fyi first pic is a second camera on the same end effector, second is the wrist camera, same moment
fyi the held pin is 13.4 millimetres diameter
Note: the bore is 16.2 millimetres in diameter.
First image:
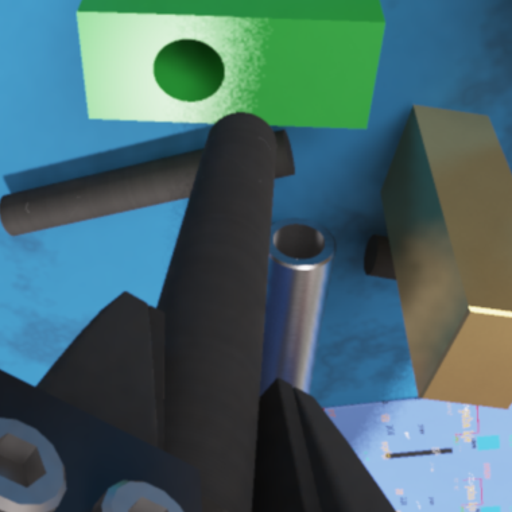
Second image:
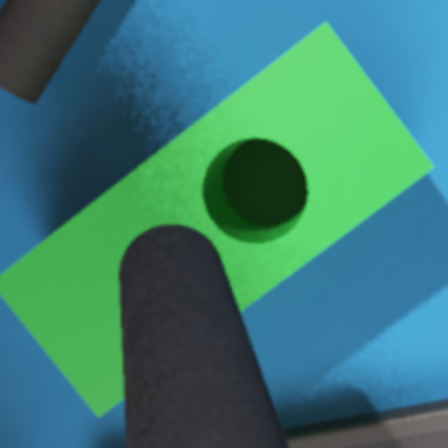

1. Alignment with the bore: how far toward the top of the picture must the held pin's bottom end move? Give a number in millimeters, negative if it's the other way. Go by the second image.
8.9
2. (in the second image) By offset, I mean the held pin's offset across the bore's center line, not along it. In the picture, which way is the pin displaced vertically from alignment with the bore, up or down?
Down
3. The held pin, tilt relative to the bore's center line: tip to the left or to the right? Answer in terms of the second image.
Left
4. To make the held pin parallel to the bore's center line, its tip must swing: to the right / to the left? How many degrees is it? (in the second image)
11° right
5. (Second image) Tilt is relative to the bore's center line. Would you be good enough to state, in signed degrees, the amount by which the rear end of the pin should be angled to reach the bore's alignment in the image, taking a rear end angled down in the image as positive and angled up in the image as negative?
-9°
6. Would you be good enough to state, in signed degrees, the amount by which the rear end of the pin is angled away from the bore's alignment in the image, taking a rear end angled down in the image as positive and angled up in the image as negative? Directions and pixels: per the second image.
+9°
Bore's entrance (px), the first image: (188, 71)
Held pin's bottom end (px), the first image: (241, 145)
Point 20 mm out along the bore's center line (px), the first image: (181, 122)
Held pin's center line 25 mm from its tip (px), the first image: (230, 202)
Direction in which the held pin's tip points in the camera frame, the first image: [0.10, -0.45, 0.89]
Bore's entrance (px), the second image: (255, 191)
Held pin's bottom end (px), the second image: (171, 274)
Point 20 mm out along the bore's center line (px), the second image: (244, 199)
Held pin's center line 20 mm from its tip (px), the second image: (181, 325)
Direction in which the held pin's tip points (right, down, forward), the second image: [-0.15, -0.30, 0.94]
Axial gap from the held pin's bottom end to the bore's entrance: 29.7 mm
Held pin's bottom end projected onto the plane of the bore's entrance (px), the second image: (199, 249)
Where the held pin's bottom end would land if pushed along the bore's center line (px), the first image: (244, 65)
